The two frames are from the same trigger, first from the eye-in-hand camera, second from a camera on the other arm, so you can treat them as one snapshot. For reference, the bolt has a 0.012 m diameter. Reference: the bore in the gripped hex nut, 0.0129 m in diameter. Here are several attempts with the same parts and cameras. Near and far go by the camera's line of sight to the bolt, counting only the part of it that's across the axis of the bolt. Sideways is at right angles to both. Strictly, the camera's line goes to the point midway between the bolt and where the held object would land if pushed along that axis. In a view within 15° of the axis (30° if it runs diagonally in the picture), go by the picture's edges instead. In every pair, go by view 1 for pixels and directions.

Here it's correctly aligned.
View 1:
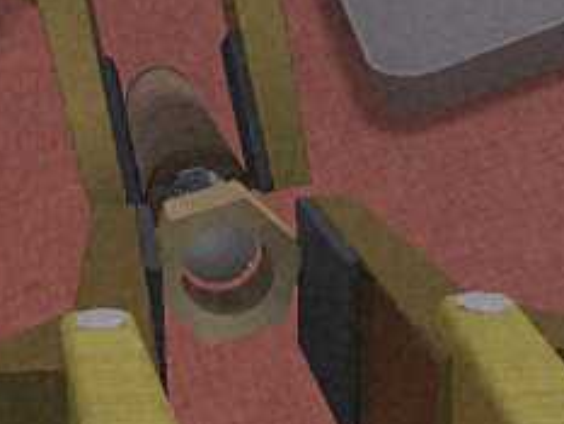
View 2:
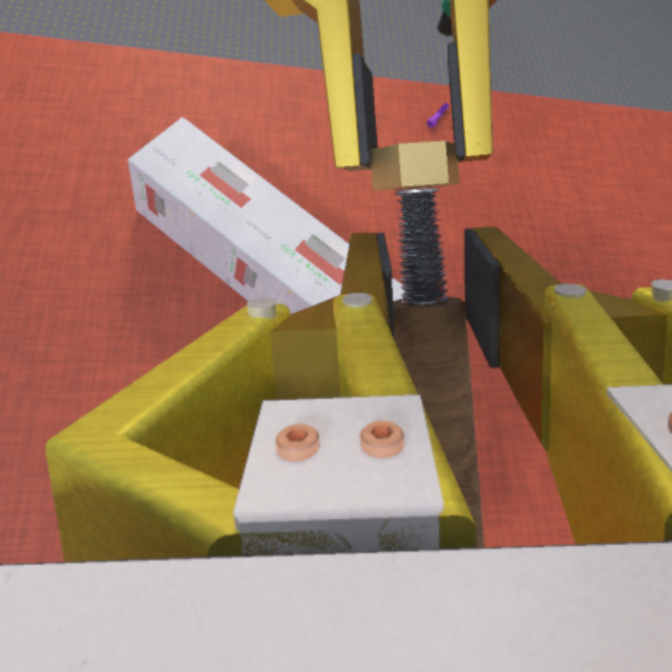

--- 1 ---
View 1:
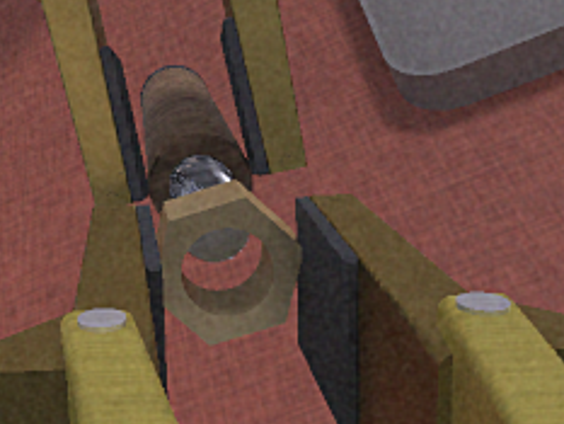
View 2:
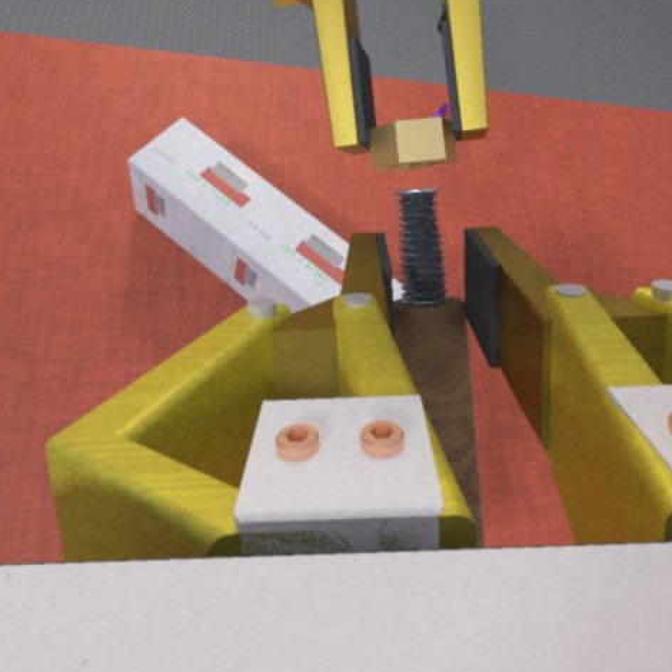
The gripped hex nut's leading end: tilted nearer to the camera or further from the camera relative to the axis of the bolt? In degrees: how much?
Nearer, 1°
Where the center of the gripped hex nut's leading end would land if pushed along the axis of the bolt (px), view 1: [214, 237]
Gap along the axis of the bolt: 6 mm

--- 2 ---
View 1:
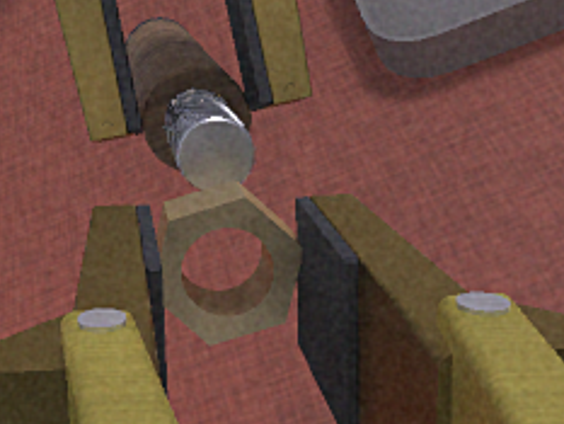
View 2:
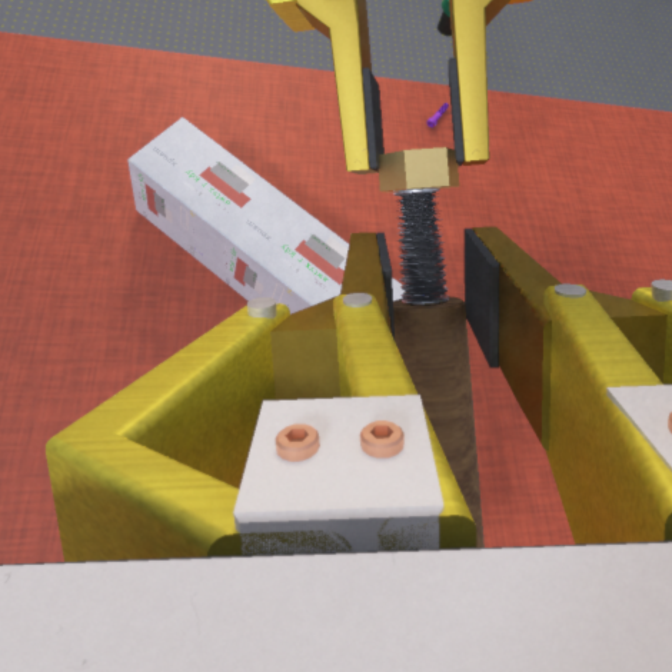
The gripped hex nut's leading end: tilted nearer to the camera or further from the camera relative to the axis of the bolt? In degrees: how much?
0°
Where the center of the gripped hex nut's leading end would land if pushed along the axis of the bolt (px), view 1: [218, 249]
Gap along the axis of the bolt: 0 mm

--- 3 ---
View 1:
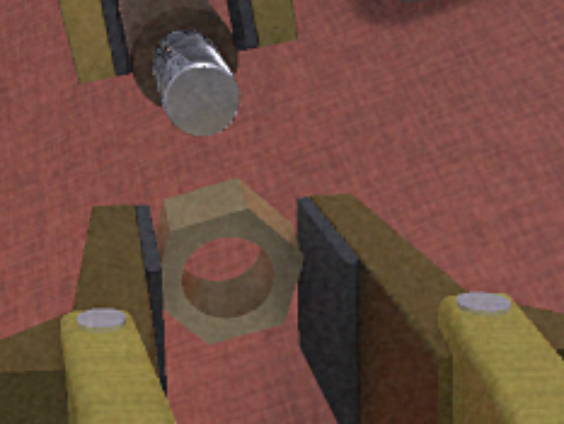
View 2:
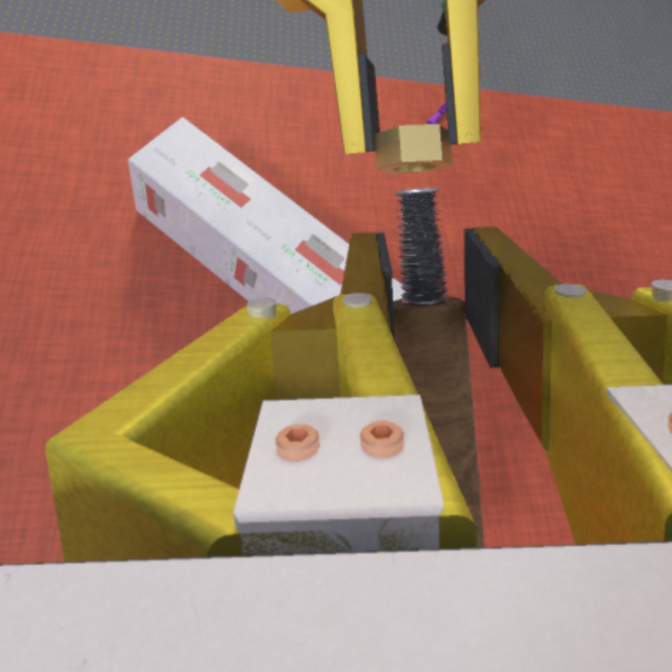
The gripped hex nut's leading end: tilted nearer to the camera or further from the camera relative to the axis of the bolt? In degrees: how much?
Nearer, 5°
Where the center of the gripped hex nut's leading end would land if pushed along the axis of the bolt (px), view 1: [212, 226]
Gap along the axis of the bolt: 7 mm
